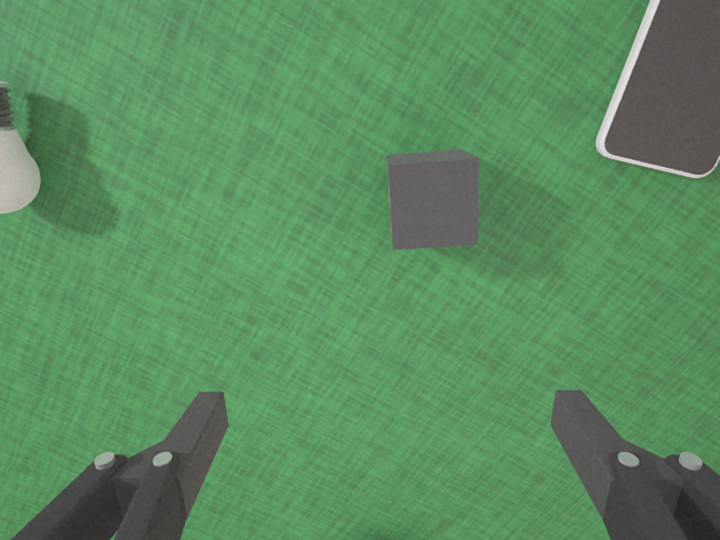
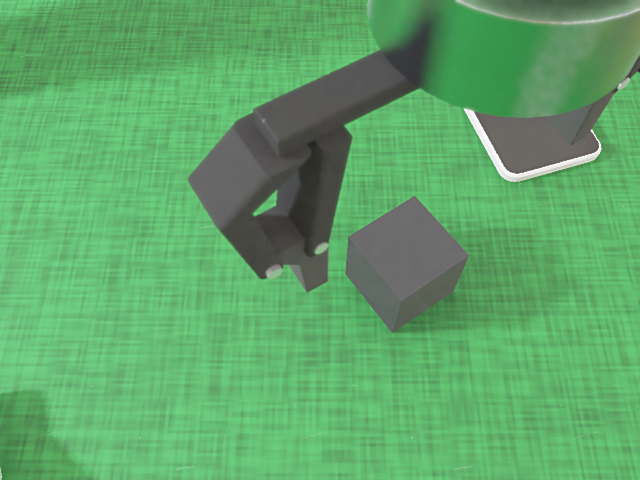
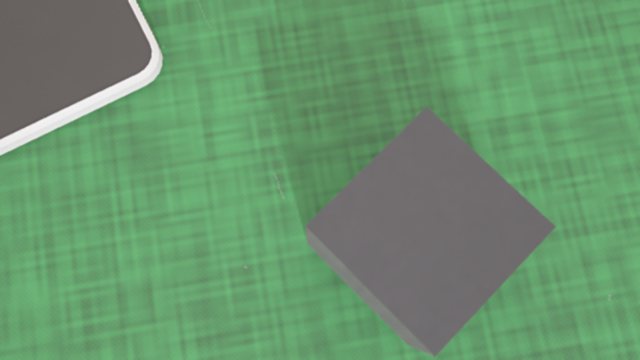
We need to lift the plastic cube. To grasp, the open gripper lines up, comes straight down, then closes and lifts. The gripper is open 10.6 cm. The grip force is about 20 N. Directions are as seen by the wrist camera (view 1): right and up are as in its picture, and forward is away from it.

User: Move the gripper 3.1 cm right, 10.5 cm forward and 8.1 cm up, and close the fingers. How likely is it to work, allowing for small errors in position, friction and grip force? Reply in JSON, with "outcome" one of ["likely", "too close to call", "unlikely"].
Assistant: {"outcome": "too close to call"}

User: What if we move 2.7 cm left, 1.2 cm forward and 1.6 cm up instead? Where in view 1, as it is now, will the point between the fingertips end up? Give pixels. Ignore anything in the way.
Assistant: (309, 354)

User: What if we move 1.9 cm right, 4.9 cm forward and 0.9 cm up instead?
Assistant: (423, 353)

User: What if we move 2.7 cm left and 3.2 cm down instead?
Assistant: (304, 508)

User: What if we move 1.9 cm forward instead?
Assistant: (384, 393)

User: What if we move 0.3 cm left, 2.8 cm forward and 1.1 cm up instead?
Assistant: (374, 359)

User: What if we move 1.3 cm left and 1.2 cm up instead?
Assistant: (348, 371)

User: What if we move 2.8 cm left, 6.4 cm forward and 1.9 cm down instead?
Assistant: (318, 408)

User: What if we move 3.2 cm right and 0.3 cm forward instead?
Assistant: (482, 406)
